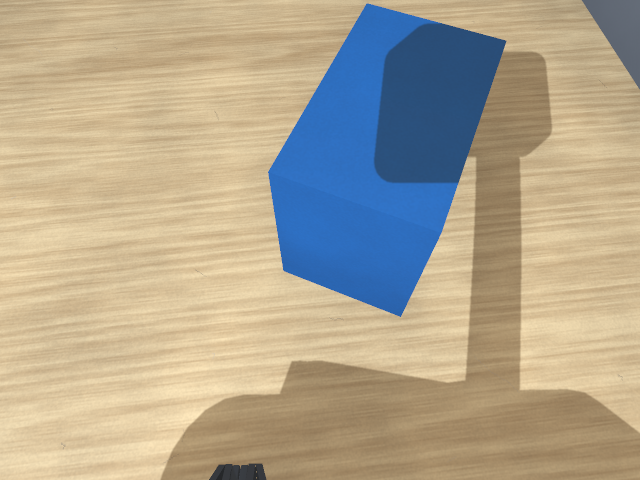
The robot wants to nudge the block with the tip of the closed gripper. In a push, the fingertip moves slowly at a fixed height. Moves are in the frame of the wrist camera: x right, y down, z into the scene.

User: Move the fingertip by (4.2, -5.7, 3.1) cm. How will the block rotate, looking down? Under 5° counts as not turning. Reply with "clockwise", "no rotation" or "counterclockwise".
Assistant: counterclockwise
